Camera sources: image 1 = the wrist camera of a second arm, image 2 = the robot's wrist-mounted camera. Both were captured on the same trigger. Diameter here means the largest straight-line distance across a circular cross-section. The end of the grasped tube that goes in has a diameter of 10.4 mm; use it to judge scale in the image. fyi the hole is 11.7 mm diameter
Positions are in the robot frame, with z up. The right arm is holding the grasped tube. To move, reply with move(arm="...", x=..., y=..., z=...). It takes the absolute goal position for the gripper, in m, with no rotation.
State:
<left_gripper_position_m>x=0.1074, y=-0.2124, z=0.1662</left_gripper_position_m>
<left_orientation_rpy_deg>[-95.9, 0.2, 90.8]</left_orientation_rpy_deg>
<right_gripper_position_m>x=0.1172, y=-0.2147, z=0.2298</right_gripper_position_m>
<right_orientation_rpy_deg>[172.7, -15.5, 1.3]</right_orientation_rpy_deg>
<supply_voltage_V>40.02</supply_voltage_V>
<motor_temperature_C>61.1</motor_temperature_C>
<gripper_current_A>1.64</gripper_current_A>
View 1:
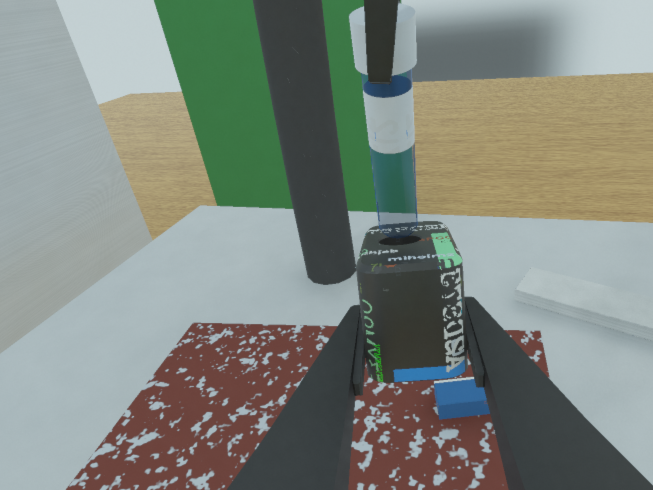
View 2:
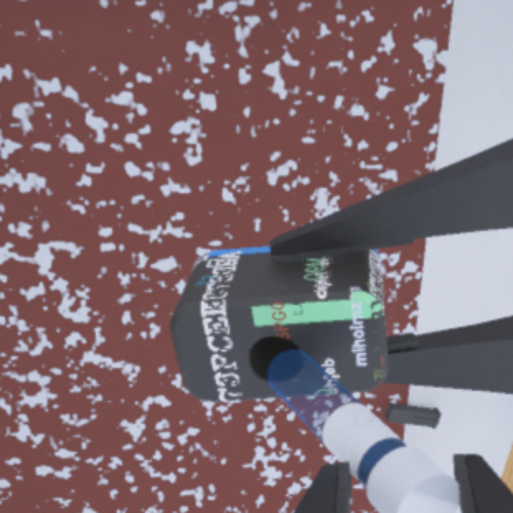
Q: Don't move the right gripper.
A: move(arm="right", x=0.1172, y=-0.2147, z=0.2298)
